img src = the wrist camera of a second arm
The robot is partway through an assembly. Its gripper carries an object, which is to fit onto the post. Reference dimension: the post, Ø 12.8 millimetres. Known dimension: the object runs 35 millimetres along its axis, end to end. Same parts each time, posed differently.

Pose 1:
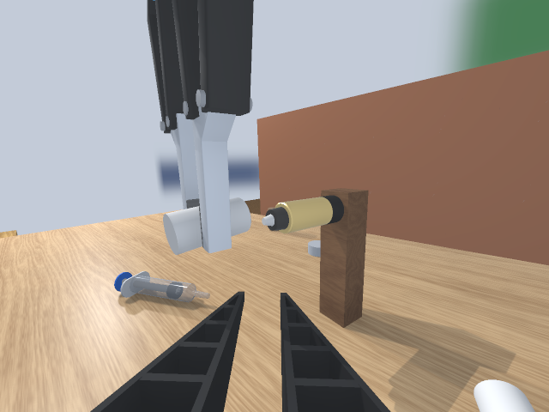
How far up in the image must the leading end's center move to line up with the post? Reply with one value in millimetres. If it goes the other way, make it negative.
-5

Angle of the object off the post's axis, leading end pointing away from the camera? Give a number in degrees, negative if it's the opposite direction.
2.9

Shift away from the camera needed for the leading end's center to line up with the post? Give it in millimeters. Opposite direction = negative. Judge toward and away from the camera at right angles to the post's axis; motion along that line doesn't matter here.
-2
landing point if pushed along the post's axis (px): [260, 211]
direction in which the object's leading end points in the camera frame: [0.77, -0.23, 0.59]

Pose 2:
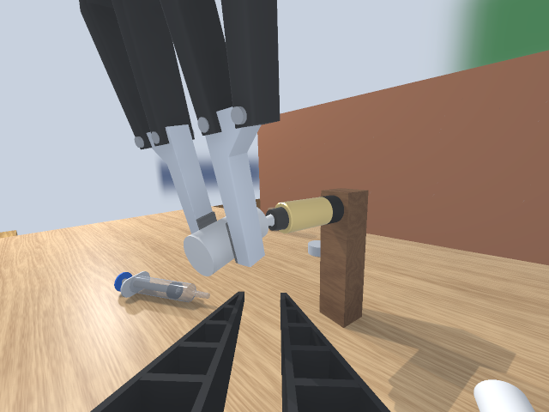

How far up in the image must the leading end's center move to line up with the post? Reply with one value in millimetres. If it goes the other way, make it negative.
-1

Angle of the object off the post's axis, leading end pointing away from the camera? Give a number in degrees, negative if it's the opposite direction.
15.1

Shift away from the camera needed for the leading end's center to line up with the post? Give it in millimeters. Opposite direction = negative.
3
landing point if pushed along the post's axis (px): [266, 219]
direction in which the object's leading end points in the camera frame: [0.58, -0.37, 0.73]
